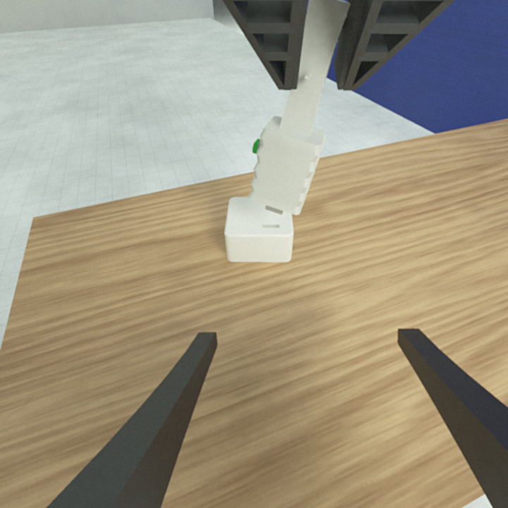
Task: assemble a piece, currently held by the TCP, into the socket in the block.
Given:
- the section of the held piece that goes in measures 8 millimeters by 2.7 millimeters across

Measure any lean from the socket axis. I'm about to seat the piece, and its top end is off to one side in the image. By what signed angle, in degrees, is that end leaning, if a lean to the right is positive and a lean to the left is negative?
11°
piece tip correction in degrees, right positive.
11
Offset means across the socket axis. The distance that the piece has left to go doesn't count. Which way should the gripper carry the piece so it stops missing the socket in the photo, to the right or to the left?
It should carry it to the left.
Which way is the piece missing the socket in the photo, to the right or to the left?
It's missing it to the right.
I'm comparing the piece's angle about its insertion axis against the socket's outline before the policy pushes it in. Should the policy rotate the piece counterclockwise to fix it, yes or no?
Yes.
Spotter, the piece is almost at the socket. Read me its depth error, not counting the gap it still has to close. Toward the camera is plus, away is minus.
+13.5 mm
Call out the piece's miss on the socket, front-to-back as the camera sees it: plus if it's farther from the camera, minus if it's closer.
-13.5 mm
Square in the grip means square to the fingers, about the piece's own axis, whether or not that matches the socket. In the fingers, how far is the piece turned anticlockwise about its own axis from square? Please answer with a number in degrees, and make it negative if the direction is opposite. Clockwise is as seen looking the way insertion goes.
-16
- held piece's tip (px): [274, 210]
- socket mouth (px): [271, 225]
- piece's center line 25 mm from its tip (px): [287, 159]
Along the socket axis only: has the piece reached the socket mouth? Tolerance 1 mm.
no
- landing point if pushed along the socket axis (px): [273, 243]
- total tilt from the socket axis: 11°
